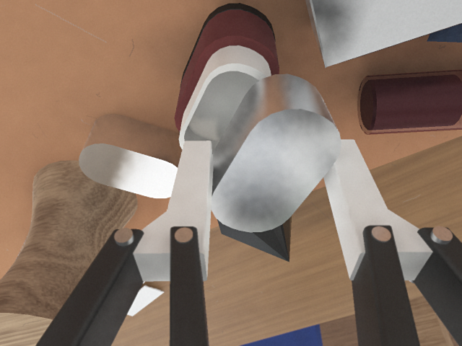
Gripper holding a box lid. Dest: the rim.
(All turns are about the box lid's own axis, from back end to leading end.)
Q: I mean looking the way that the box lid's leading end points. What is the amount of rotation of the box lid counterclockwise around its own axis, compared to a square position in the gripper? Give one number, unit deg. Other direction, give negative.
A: -27

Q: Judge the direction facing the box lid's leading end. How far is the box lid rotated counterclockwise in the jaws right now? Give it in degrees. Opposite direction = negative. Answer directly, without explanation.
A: 27

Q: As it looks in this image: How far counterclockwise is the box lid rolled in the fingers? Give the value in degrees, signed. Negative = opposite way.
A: -27

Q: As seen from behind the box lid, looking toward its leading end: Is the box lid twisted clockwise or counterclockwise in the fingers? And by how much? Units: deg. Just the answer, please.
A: 27 degrees clockwise
